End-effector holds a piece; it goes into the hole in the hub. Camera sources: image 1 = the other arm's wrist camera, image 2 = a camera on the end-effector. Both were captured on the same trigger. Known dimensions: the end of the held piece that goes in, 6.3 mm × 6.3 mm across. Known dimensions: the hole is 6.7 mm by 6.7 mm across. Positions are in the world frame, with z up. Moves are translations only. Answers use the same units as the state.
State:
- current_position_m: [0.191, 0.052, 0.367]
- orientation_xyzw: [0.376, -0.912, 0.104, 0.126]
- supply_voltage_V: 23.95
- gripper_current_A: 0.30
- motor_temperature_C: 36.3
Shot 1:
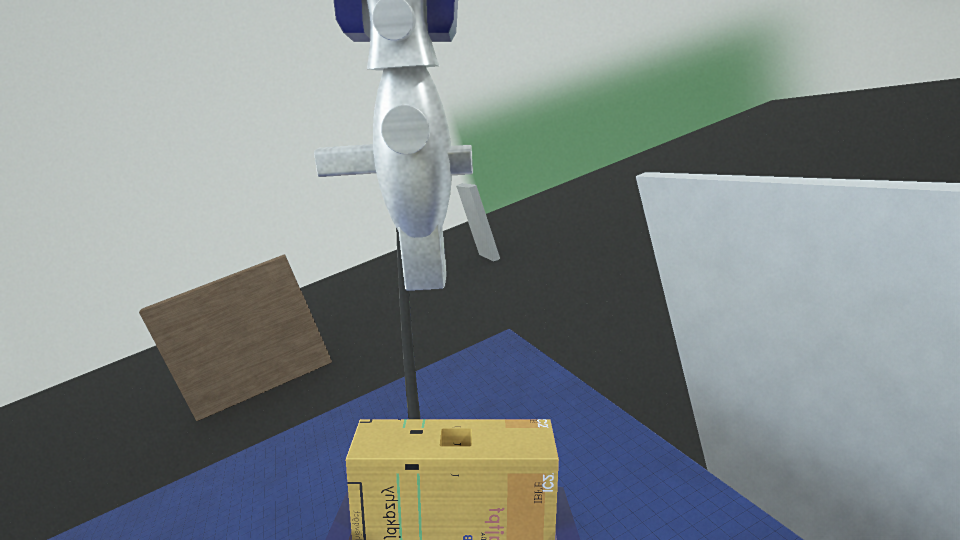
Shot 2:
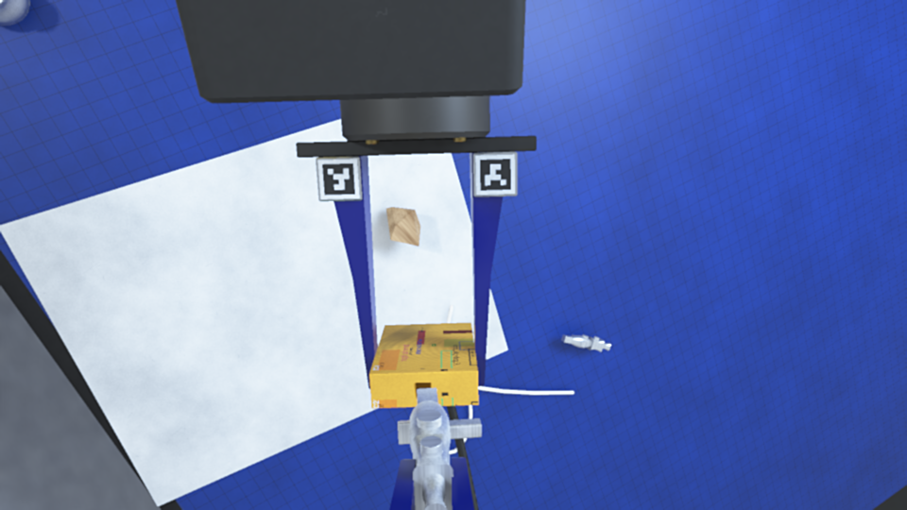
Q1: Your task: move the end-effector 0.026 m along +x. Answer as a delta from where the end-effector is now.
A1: [0.026, 0.000, 0.000]
